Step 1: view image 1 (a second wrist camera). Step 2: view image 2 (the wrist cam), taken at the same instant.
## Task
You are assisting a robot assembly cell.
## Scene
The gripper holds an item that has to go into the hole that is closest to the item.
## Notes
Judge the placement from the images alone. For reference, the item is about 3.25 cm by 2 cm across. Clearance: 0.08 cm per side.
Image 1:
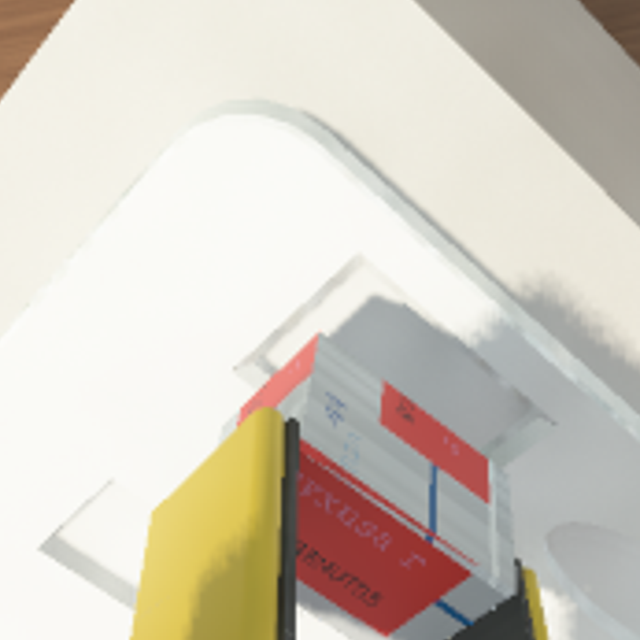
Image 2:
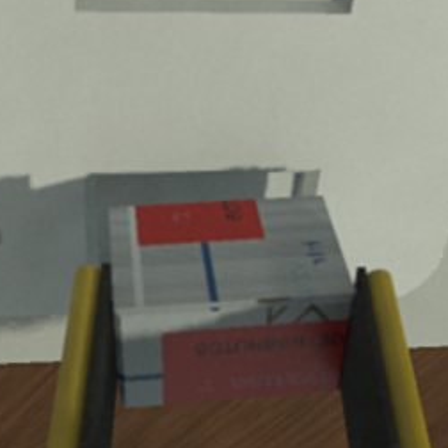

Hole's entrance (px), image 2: (199, 231)
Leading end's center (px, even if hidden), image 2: (215, 247)
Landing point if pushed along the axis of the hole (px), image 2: (209, 213)
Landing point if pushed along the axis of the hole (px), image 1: (369, 409)
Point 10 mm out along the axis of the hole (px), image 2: (205, 272)
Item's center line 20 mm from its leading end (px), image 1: (355, 550)
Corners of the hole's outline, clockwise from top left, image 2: (96, 182), (307, 179), (291, 275), (98, 281)

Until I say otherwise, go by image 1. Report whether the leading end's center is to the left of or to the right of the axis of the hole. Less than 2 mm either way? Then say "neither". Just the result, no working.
Left

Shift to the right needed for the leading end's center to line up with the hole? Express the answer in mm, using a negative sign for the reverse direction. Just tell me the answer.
+3.6
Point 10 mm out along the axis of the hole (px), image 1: (394, 443)
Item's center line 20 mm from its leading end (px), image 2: (231, 339)
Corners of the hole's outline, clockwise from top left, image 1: (251, 371), (359, 271), (539, 426), (427, 508)

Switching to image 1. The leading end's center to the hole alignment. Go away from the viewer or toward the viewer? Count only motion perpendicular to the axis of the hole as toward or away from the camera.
Toward

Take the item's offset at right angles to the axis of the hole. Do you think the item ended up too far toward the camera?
No
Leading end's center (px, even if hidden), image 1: (366, 446)
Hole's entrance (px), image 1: (396, 398)
